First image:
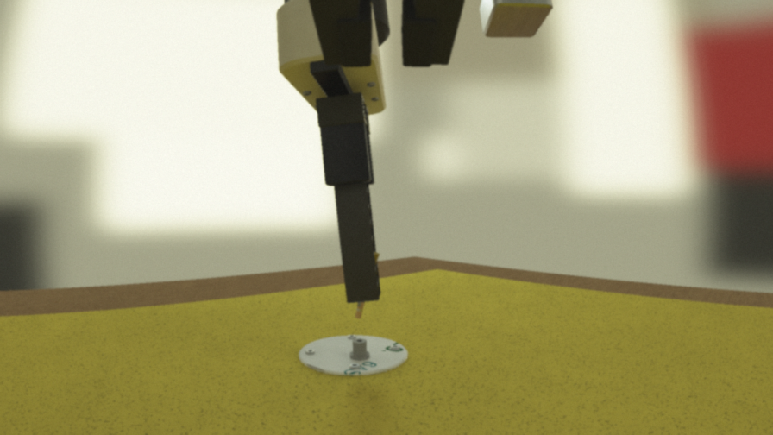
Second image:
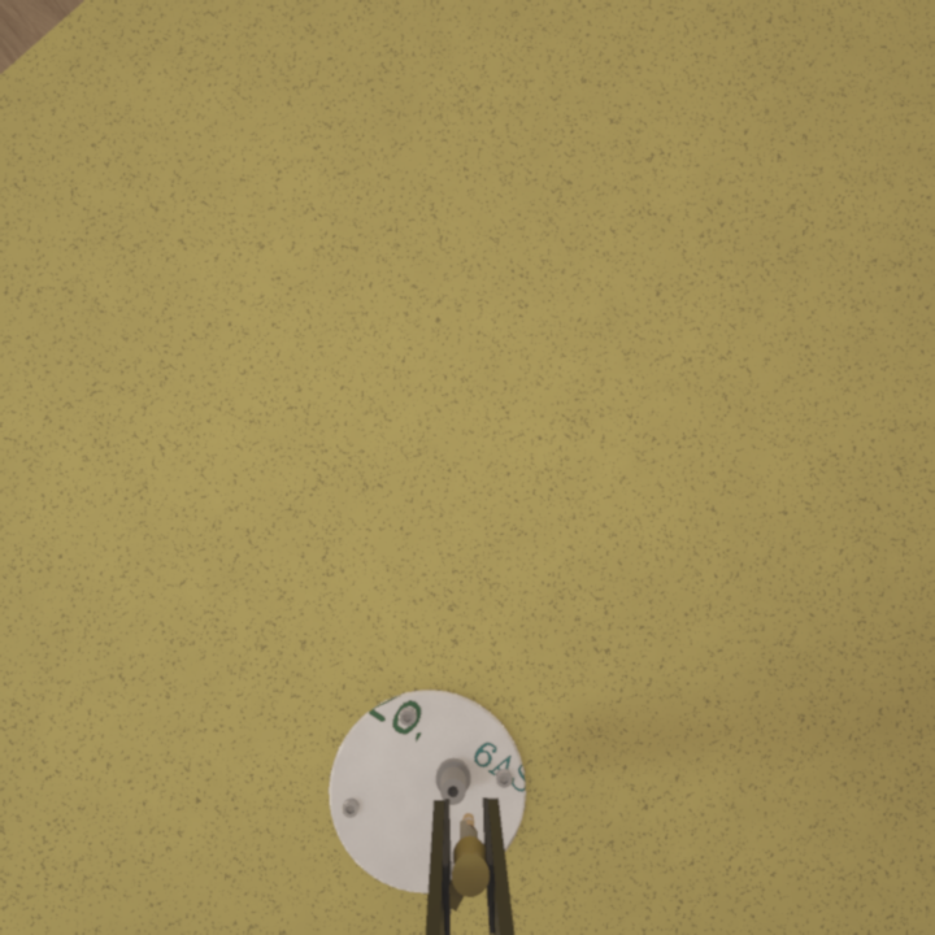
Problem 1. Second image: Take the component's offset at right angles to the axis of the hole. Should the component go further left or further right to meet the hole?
left
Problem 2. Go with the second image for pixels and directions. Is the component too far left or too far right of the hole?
right
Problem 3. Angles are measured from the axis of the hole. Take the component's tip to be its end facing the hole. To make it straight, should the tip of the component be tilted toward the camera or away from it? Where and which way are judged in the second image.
The tip should be tilted 13° toward the camera.
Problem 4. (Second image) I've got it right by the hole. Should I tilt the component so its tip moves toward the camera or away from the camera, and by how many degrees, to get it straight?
Tip toward the camera, 13°
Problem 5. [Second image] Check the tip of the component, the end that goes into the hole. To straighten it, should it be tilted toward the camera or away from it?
Toward the camera
